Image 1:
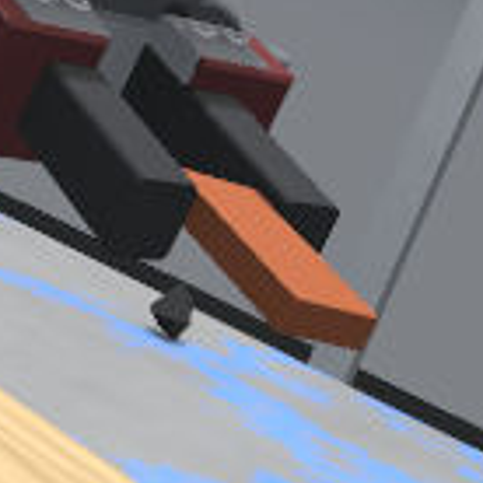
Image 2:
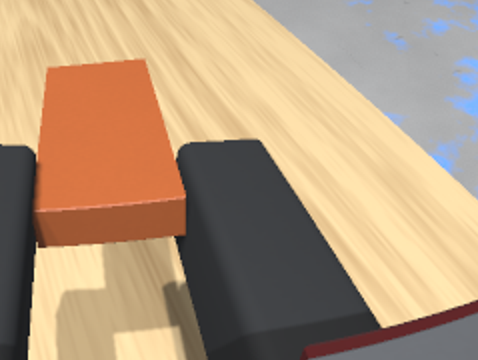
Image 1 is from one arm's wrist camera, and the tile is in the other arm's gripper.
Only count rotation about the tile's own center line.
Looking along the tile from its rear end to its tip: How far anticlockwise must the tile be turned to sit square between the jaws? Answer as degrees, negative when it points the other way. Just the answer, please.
-5.7
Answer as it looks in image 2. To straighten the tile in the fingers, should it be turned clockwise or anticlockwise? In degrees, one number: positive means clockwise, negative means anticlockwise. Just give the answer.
5.7
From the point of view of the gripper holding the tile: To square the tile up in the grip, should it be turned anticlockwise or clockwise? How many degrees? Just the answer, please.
Clockwise, 5.7°
